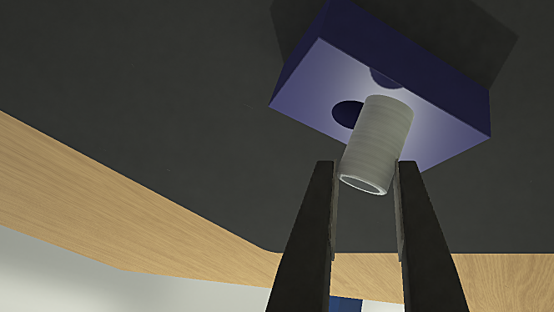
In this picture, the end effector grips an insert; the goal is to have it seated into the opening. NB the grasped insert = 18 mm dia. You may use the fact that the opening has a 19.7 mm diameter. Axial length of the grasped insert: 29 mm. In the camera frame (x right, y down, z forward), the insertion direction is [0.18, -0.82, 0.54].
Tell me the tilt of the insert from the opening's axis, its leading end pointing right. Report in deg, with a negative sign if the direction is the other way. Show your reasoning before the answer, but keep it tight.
Leading end at (389, 108)
20 mm back along its center line: (370, 159)
If it were straight, that would be at (382, 156)
The difference has a component of 11.3 px left
At about 3.04 px/mm, that's 11.3 / 3.04 = 3.7 mm
Its back end leans asin(3.7 / 20) = 11° that way, so its leading end points right
=> 11

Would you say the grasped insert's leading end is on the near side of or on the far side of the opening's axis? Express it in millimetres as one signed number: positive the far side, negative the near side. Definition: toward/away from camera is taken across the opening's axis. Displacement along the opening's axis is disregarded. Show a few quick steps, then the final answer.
Leading end at (389, 108), opening at (354, 116)
Gap along the axis ≈ 9.3 mm
Pushed straight in, it lands at (392, 88)
Its miss has a component of 33.2 px to the near side
Scale that way ≈ 1.64 px/mm
Offset = 33.2 / 1.64 = 20.2 mm
=> -20.2

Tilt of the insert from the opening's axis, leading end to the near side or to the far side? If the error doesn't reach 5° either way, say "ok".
near side

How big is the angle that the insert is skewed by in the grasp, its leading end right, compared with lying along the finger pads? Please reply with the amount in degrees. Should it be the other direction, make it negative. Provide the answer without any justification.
21
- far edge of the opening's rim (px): (353, 129)
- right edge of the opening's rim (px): (378, 120)
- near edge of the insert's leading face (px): (391, 97)
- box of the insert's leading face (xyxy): [365, 94, 414, 120]
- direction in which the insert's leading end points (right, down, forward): [0.36, -0.89, 0.27]
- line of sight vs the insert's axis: 67°
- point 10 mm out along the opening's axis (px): (350, 135)
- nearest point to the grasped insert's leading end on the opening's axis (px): (351, 134)
